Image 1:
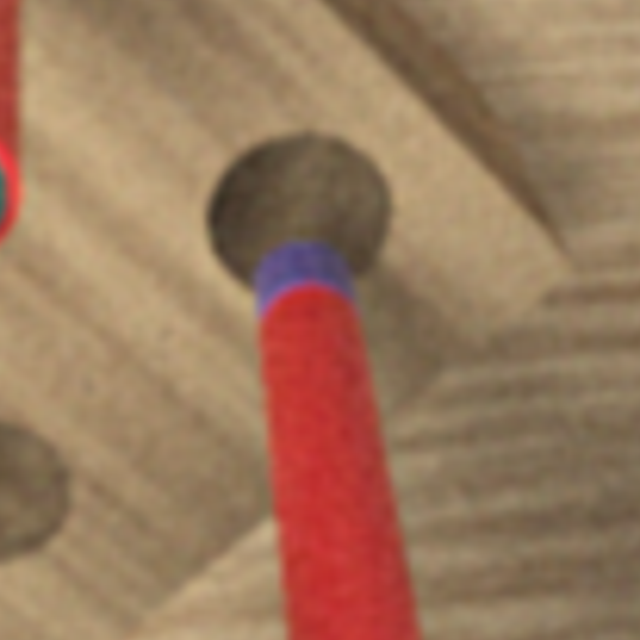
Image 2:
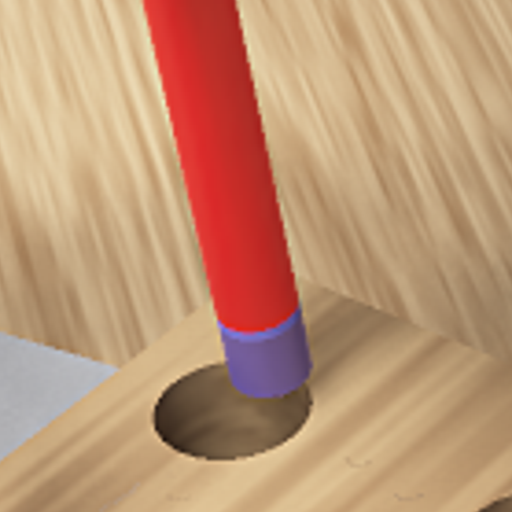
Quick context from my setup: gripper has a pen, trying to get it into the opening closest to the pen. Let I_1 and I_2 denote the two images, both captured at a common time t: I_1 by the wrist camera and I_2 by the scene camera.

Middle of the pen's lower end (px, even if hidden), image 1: [302, 281]
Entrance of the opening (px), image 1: [299, 218]
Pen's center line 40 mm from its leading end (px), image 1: [342, 556]
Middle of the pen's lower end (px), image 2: [273, 377]
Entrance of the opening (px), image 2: [232, 409]
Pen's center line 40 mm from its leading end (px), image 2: [194, 24]
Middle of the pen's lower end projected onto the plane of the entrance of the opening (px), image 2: [276, 402]
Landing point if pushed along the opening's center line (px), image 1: [298, 264]
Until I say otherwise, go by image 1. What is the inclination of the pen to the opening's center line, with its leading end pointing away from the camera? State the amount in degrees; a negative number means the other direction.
4.3
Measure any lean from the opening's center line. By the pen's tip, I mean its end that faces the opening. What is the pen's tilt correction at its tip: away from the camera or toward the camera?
The tip needs 4.3° toward the camera.
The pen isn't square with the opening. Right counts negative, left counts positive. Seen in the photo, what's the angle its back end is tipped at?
2.6°
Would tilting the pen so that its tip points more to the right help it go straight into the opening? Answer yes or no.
no
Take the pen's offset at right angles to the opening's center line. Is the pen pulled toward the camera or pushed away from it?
pushed
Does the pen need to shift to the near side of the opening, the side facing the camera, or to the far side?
near
